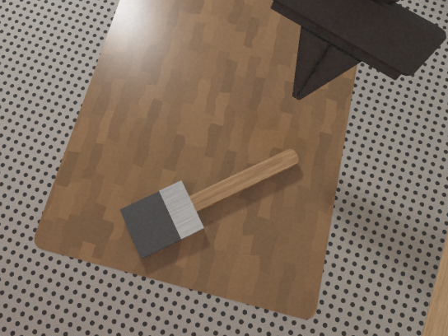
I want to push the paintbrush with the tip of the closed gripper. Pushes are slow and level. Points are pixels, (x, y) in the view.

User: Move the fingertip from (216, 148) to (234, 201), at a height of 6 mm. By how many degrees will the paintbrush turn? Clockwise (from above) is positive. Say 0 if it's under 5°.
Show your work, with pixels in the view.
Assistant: In the view, it goes mostly down.
The center of mass is at (194, 203).
The push's line passes right of the center of mass.
Pushing down, right of the center of mass, turns it clockwise.
Answer: 18
